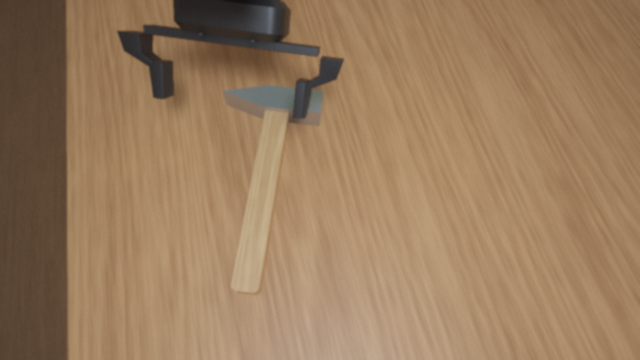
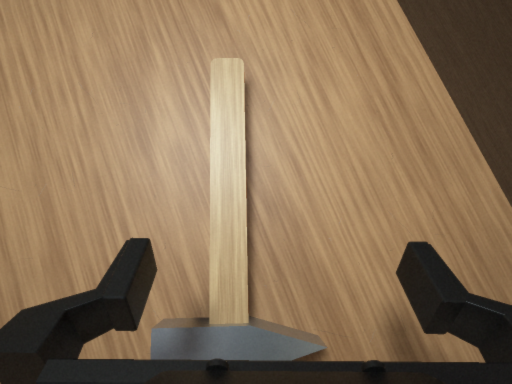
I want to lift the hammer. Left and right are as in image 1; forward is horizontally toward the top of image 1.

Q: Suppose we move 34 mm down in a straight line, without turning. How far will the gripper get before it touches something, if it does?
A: All the way
